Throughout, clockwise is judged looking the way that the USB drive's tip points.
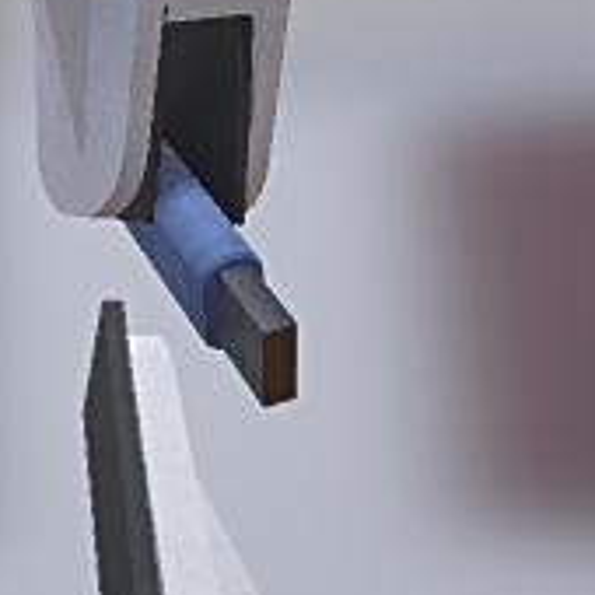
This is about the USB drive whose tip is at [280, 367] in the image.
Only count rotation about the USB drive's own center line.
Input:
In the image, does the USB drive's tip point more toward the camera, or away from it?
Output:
Toward
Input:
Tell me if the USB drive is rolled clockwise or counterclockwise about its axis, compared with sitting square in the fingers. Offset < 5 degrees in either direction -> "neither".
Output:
Clockwise
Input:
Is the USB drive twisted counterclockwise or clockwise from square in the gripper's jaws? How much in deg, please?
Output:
Clockwise, 24.9 degrees
